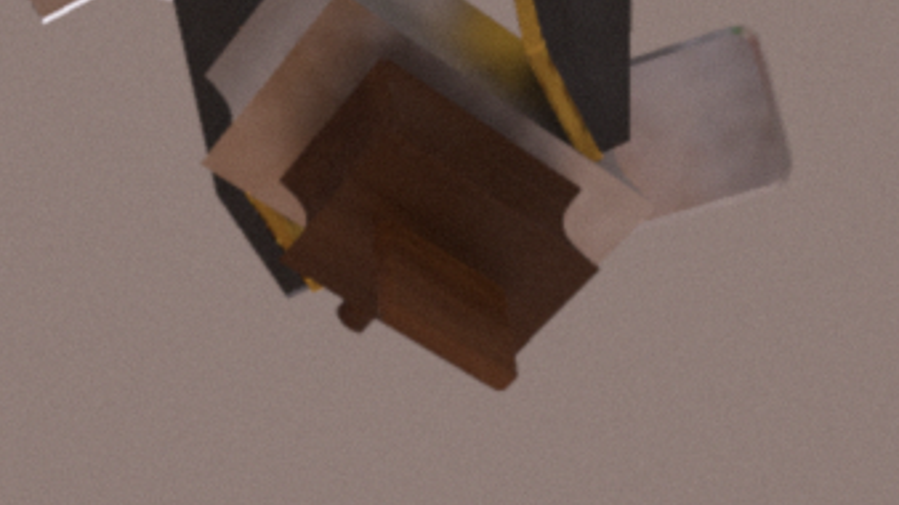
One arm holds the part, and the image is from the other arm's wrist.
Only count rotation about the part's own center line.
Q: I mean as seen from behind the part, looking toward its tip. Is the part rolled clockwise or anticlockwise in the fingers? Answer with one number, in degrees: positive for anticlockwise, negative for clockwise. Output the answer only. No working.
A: -25
